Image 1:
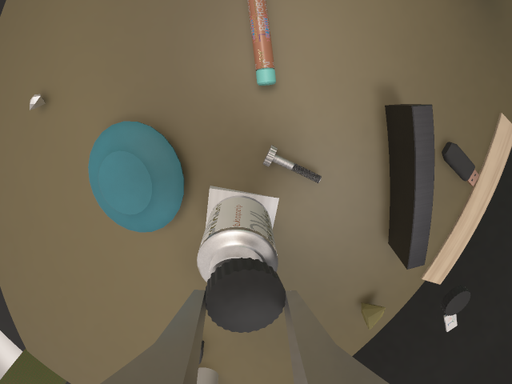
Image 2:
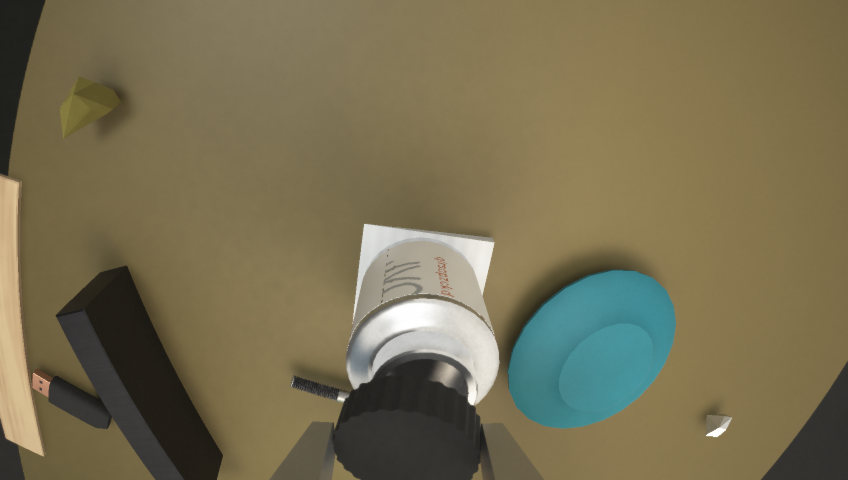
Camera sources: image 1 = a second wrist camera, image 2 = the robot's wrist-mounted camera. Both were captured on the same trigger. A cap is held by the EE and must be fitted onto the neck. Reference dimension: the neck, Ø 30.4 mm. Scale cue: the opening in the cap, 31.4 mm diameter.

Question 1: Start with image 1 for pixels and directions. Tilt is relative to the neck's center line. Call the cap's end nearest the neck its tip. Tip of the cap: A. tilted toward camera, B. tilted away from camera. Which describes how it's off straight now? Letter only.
B

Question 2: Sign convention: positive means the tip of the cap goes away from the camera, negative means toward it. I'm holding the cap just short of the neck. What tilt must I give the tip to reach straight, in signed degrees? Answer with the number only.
-8

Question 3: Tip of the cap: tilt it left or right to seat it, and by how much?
Right by 7°

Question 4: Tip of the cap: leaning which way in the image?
Left
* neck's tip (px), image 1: (236, 280)
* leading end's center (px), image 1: (243, 290)
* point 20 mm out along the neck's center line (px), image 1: (235, 307)
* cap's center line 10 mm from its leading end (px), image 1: (246, 302)
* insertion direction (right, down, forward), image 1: [-0.03, -0.34, 0.94]
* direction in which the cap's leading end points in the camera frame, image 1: [-0.16, -0.20, 0.97]
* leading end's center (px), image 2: (410, 424)
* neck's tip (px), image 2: (424, 395)
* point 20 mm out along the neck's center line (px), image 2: (426, 445)
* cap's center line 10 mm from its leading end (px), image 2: (405, 454)
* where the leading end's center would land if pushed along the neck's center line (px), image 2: (410, 400)
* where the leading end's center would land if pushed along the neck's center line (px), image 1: (243, 277)

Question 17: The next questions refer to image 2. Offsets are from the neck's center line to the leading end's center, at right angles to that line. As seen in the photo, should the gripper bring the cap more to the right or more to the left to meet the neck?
It should bring it more to the right.

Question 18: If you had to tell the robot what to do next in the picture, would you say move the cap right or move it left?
I'd say move it right.
